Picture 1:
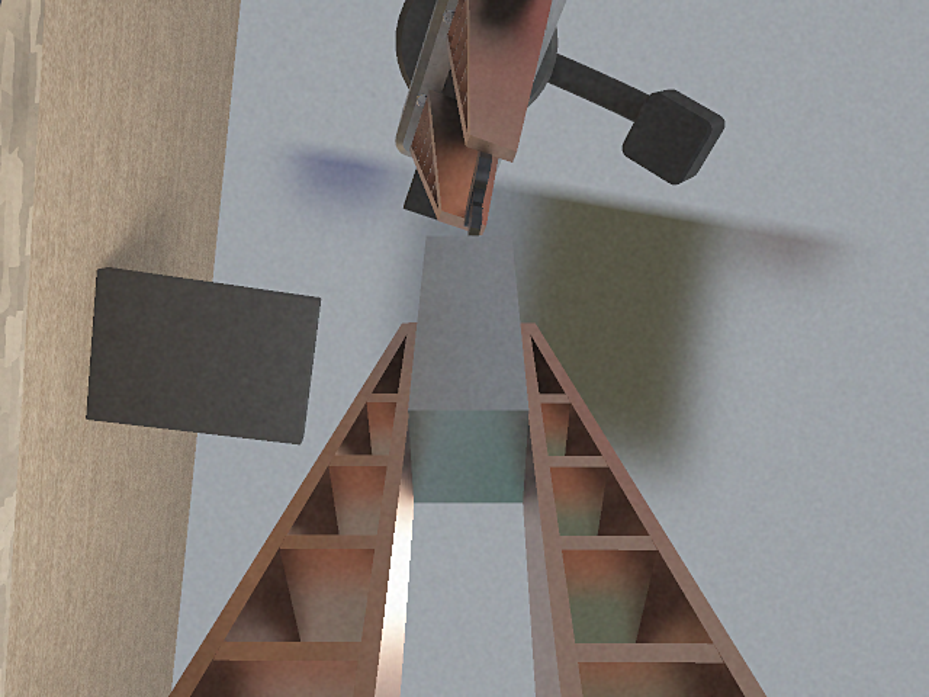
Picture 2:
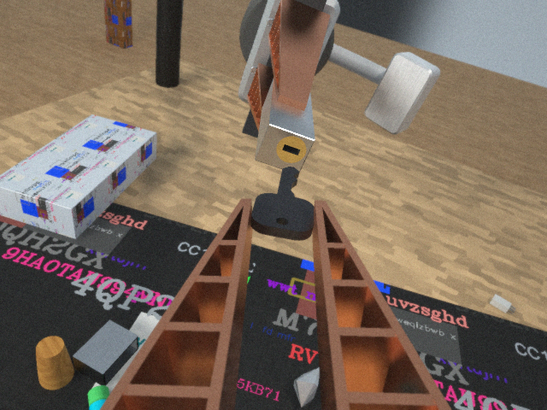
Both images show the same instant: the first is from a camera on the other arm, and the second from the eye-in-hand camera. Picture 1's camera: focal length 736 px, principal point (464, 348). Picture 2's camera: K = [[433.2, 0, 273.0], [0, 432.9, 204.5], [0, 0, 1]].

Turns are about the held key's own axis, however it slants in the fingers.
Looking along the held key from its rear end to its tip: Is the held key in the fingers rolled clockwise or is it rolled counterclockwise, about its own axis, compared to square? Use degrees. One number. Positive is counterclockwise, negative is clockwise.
-8
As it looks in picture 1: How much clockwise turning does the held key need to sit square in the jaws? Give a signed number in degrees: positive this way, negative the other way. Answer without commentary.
8
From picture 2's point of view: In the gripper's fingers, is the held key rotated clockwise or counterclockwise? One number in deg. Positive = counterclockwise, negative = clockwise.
-8
